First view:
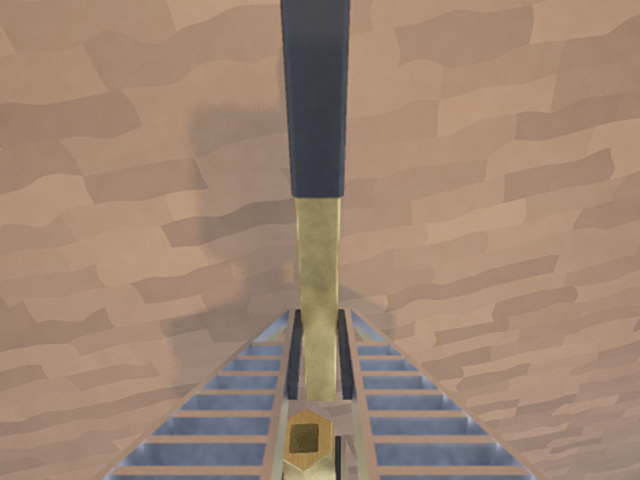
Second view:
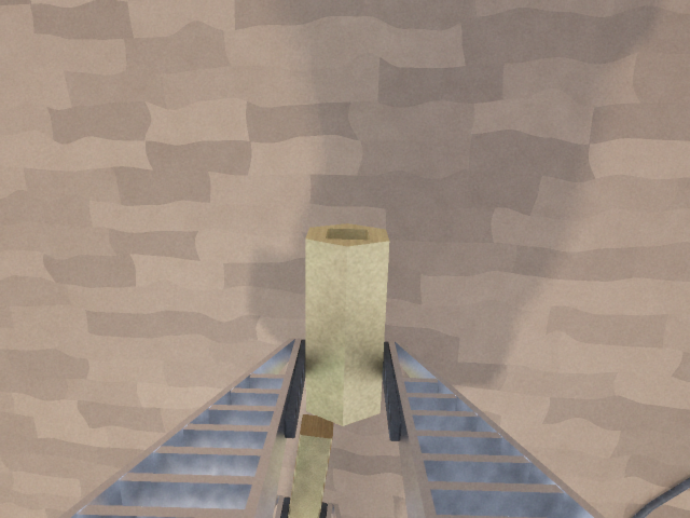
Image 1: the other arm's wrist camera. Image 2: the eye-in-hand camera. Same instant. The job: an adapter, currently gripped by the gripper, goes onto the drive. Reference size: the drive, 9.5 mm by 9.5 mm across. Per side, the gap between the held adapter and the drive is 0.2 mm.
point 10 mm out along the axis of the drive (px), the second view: (321, 396)
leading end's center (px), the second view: (343, 400)
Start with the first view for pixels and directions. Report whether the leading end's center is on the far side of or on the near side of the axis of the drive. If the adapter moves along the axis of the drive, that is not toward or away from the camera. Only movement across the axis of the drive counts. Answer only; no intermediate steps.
near side
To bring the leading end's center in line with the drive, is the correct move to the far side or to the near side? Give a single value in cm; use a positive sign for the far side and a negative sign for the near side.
0.9
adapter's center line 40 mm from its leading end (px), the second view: (347, 255)
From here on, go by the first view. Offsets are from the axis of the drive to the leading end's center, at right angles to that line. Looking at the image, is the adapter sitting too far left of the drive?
Yes
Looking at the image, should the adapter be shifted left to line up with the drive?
No
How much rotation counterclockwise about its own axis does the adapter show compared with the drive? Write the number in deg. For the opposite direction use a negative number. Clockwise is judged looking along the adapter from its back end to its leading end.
0
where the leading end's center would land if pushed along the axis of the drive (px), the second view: (335, 450)
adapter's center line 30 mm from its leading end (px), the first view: (316, 476)
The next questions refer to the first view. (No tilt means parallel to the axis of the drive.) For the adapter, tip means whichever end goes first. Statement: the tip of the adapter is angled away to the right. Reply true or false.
false
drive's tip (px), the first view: (320, 387)
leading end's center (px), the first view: (304, 437)
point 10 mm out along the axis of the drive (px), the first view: (321, 403)
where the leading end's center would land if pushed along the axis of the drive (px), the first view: (302, 413)
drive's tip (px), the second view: (317, 426)
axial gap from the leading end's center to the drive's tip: 1.6 cm
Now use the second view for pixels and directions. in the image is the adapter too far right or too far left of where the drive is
too far right
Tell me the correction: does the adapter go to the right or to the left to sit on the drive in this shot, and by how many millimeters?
To the left, 6 millimeters
